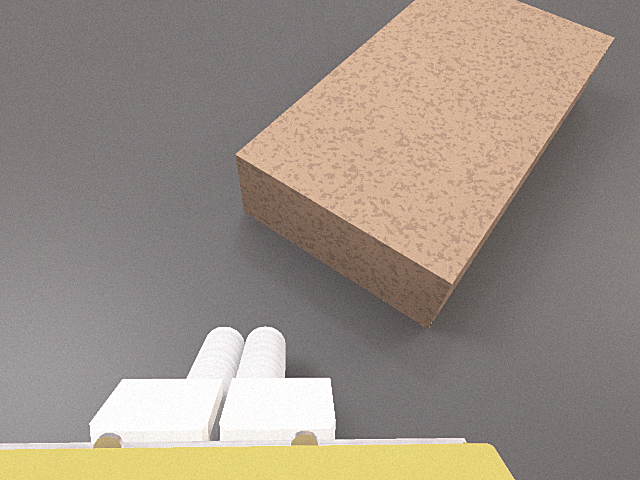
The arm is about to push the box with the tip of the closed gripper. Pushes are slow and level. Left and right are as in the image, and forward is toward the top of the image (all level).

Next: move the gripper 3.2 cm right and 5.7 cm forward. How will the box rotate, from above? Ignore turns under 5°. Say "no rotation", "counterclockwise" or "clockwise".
no rotation
